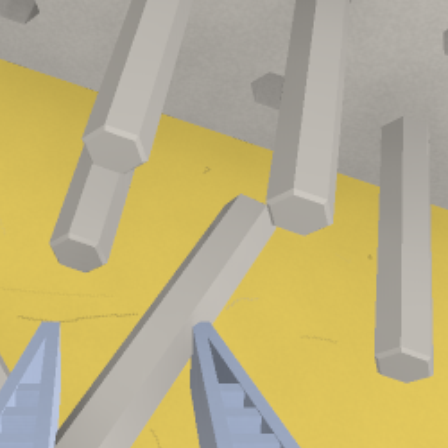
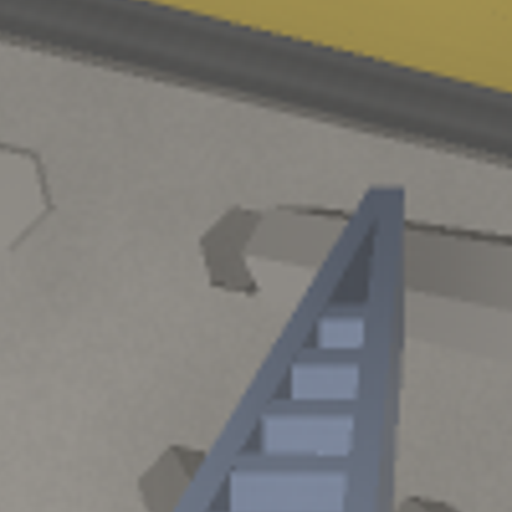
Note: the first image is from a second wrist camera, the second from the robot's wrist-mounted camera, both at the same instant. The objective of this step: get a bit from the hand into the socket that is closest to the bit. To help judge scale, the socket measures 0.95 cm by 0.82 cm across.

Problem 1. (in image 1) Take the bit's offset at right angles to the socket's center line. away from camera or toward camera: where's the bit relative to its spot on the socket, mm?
away from camera, 0.8 mm
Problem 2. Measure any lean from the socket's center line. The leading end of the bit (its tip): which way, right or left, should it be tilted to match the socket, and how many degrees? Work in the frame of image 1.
Left, 18.8°
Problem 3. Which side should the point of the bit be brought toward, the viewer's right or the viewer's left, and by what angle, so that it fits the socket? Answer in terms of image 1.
The viewer's left, 18.8°
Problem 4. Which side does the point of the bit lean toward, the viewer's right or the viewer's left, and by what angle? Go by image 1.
The viewer's right, 18.8°
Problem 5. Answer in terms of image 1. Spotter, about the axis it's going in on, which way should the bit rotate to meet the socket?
Clockwise
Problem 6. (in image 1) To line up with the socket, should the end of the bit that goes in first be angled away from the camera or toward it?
toward
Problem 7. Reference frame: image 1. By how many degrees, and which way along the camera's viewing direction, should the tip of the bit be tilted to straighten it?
3.7° toward the camera
